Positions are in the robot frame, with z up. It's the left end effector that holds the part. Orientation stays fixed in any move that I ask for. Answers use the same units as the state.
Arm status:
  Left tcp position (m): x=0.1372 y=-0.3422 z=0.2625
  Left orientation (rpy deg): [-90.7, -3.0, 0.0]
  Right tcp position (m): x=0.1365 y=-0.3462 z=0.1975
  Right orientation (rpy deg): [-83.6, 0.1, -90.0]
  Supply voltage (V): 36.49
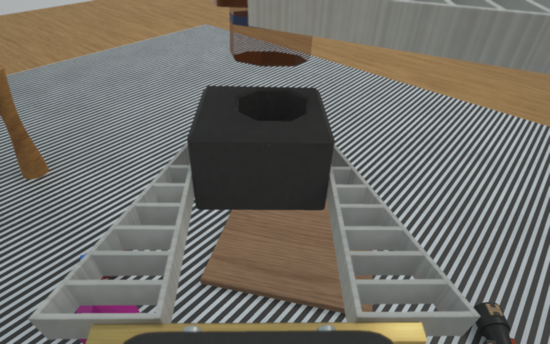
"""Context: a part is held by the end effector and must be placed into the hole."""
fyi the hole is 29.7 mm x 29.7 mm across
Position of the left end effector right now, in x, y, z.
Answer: x=0.1372 y=-0.3422 z=0.2625
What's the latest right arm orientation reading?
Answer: [-83.6, 0.1, -90.0]
